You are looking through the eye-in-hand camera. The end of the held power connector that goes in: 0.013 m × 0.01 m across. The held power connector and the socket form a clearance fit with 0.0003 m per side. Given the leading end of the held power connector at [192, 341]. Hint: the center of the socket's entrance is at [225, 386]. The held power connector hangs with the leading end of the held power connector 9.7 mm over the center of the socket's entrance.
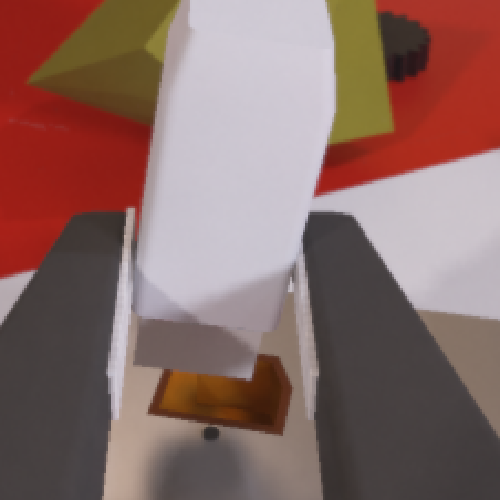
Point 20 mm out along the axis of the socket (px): [226, 251]
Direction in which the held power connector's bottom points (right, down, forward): [-0.16, 0.82, 0.55]
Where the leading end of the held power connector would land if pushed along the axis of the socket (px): [193, 405]
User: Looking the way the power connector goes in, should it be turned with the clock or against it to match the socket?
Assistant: With it
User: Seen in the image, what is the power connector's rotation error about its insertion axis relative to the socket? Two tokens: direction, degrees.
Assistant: anticlockwise 12.1
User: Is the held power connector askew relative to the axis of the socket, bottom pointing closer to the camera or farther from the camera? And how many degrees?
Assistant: Farther, 2.9°
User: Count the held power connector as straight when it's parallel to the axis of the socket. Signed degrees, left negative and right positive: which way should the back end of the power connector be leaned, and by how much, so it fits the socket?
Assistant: -9.1°
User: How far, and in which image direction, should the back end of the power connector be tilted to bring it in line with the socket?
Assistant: 9.1° to the left
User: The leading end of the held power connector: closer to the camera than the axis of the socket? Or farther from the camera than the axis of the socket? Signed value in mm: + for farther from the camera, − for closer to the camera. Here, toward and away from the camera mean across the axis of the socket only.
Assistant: -3.2
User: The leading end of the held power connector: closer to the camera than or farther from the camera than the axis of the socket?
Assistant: Closer
